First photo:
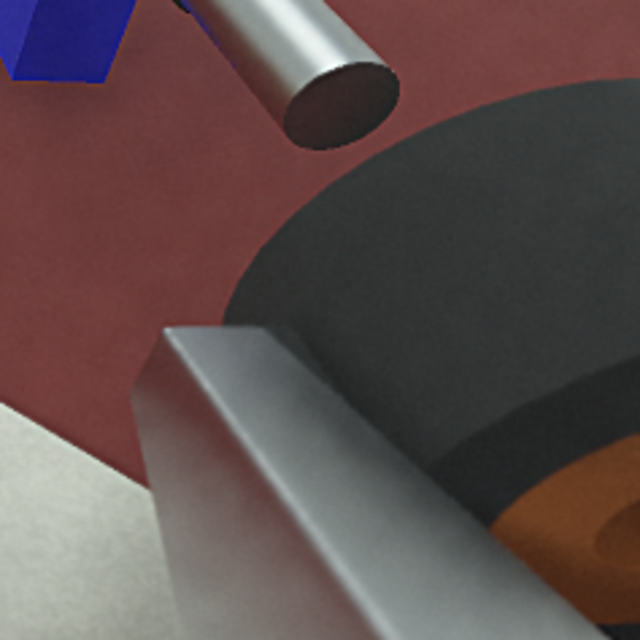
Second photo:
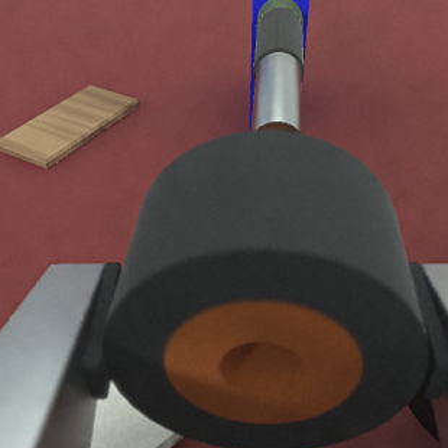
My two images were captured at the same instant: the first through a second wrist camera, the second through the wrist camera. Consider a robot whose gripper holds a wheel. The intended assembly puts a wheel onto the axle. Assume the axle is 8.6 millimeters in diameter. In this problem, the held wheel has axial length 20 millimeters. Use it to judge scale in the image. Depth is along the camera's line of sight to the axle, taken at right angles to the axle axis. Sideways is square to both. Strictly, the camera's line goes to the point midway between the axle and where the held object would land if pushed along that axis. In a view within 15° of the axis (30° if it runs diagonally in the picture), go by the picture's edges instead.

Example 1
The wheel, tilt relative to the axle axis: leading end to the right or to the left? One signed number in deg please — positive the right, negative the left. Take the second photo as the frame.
-1
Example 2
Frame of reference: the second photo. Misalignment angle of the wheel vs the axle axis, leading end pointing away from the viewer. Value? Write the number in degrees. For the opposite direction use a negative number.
0
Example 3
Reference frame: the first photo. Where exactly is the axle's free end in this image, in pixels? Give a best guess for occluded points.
(340, 107)
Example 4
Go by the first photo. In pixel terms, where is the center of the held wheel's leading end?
(477, 283)
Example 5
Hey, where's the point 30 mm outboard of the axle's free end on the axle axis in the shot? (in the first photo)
(559, 355)
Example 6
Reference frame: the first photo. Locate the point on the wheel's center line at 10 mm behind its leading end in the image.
(570, 387)
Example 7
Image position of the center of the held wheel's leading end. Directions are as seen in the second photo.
(265, 240)
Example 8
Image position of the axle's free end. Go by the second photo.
(276, 145)
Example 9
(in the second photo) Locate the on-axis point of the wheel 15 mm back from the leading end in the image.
(263, 329)
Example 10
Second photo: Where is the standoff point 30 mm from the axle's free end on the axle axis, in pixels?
(273, 279)
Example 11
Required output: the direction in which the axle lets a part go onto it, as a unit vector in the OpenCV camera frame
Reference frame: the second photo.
[0.07, -0.68, 0.73]
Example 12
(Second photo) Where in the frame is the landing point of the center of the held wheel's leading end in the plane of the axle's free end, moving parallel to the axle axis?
(269, 146)
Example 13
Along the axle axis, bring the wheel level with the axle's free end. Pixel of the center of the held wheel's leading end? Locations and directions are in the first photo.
(325, 107)
